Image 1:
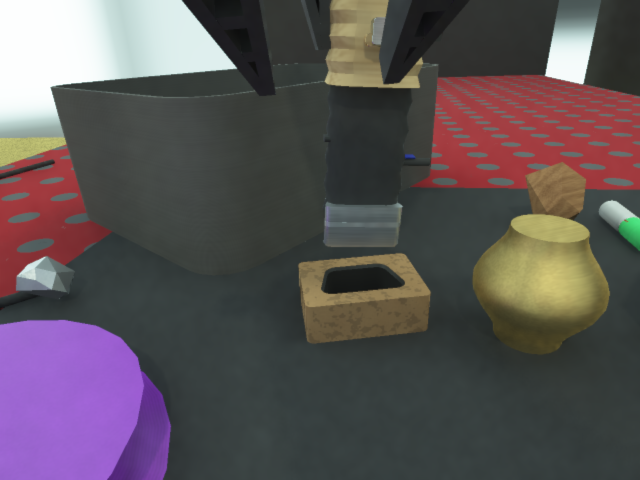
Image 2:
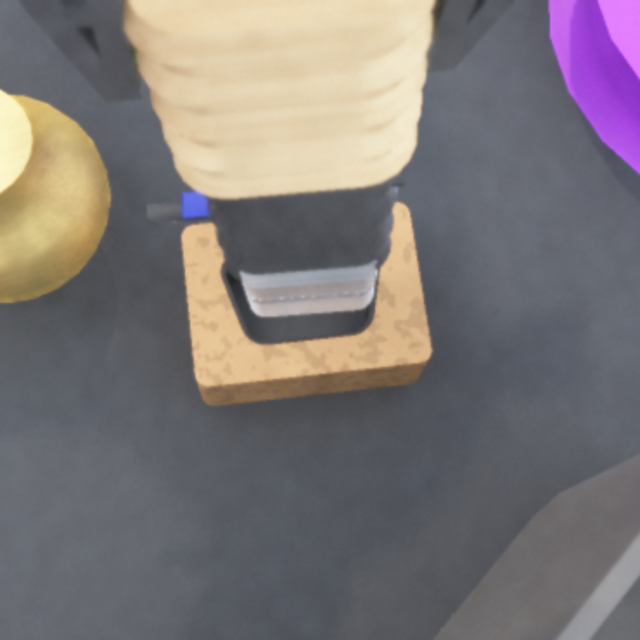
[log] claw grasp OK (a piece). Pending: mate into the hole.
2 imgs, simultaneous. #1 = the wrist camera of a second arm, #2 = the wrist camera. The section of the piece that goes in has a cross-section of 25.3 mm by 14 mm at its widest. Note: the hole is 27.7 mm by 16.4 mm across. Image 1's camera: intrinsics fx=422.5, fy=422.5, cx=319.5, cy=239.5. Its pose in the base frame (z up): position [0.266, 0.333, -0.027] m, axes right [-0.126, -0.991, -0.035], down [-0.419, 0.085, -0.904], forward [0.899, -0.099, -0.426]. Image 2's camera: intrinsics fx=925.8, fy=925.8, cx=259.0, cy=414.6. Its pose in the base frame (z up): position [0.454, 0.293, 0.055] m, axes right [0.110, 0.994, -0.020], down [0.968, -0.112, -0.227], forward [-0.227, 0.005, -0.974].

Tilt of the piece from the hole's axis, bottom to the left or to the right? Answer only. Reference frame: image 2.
right
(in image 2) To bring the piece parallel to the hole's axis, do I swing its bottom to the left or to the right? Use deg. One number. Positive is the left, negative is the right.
4
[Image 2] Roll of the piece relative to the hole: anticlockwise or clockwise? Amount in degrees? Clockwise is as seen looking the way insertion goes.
clockwise, 3°
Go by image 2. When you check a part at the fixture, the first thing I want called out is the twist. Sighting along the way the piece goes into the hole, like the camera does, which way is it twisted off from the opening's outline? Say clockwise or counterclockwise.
clockwise
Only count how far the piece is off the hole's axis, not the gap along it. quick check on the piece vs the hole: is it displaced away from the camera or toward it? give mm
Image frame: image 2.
toward the camera, 2.3 mm
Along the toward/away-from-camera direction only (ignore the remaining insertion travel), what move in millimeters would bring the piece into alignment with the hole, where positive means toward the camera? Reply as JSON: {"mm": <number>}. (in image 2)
{"mm": -2.3}
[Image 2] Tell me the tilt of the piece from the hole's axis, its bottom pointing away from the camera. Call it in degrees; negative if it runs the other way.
1
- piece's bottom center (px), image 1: (358, 238)
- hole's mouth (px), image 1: (360, 277)
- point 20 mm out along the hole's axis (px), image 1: (360, 226)
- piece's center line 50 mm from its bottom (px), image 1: (370, 87)
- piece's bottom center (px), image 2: (309, 275)
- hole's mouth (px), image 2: (304, 292)
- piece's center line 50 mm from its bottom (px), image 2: (291, 113)
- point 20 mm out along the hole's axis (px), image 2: (307, 248)
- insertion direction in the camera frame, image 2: [0.02, 0.23, 0.97]
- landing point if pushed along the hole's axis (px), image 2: (307, 304)
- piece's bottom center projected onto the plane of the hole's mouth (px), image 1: (358, 274)
